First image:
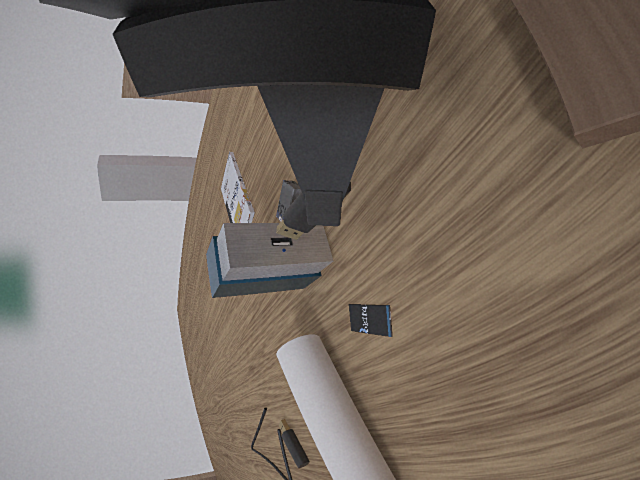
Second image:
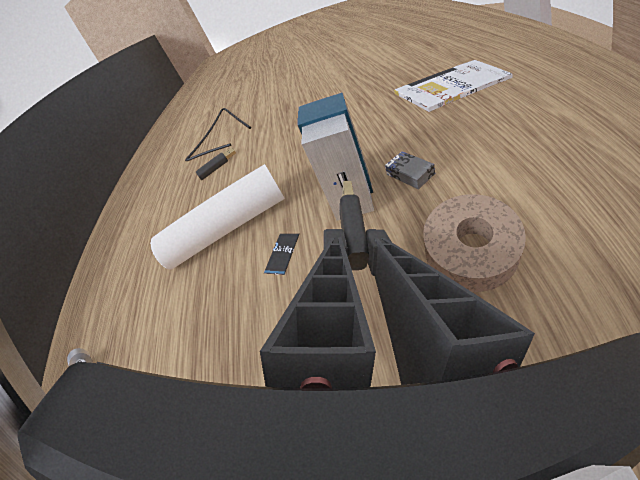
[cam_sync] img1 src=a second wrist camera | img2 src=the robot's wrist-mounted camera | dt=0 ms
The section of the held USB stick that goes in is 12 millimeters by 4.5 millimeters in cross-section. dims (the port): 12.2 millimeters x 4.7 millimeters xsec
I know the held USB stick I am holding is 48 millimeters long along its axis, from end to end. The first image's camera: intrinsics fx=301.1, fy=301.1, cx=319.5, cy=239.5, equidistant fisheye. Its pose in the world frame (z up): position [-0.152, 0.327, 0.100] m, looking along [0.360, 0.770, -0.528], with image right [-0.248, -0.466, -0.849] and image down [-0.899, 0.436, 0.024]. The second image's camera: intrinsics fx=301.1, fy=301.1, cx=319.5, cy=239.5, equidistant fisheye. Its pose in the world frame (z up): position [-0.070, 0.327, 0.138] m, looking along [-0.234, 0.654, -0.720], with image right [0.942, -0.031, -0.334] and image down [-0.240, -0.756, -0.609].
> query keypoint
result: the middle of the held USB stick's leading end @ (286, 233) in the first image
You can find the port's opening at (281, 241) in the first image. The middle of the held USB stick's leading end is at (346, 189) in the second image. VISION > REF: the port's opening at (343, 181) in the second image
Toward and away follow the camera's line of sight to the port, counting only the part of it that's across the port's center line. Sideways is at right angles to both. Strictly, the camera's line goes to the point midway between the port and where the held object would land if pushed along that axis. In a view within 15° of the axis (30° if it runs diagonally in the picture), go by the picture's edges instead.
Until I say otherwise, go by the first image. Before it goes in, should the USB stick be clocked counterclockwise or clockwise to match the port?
counterclockwise

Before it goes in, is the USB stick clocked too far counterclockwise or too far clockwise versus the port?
clockwise

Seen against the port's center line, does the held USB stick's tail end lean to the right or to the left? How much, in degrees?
2° right

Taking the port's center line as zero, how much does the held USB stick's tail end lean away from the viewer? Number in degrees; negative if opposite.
+2
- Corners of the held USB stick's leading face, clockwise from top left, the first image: (276, 226), (297, 233), (296, 240), (275, 233)
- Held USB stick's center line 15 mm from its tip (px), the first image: (299, 219)
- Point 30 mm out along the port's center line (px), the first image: (305, 213)
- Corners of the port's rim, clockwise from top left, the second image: (336, 174), (344, 171), (350, 187), (342, 189)
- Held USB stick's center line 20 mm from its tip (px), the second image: (350, 215)
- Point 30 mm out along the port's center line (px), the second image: (348, 217)
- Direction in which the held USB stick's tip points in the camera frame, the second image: [-0.05, -0.78, 0.62]
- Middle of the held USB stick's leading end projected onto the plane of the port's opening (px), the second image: (345, 180)
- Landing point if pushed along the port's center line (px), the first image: (281, 239)
